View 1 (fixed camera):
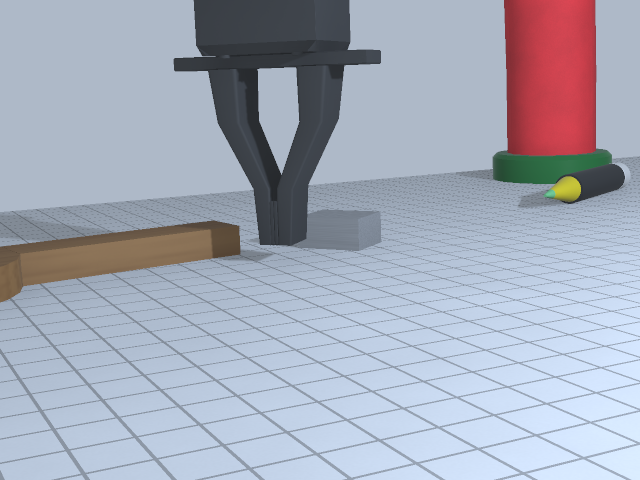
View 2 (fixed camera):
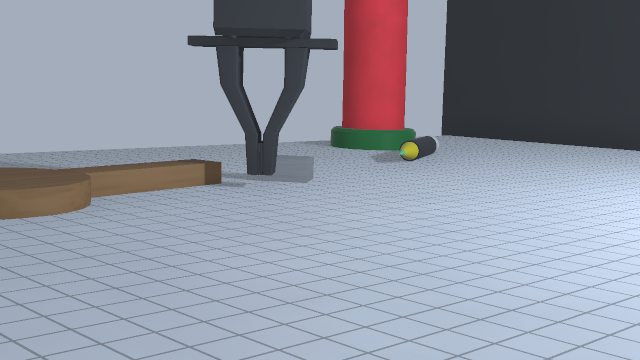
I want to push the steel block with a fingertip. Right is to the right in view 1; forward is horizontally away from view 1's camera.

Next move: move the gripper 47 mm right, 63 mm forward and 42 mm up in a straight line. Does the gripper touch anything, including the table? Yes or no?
No
